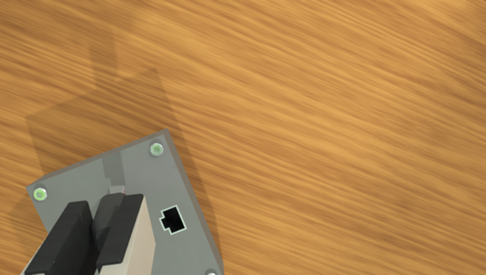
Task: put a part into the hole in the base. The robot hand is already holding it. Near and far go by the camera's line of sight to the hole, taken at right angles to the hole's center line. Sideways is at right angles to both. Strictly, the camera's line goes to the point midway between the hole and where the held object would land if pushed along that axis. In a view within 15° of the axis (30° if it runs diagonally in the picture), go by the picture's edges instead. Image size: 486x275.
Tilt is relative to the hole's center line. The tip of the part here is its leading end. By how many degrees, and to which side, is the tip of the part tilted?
7.3° to the left

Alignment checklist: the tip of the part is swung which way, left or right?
left

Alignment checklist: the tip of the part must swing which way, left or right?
right

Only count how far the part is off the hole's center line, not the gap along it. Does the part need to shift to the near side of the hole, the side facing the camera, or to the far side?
far

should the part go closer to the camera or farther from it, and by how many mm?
farther from the camera, 3 mm

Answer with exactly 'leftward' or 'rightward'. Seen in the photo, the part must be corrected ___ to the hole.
rightward

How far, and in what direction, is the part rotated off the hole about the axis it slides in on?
13.8 degrees clockwise

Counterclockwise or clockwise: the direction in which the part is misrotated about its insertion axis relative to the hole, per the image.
clockwise

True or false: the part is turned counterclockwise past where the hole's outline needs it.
False
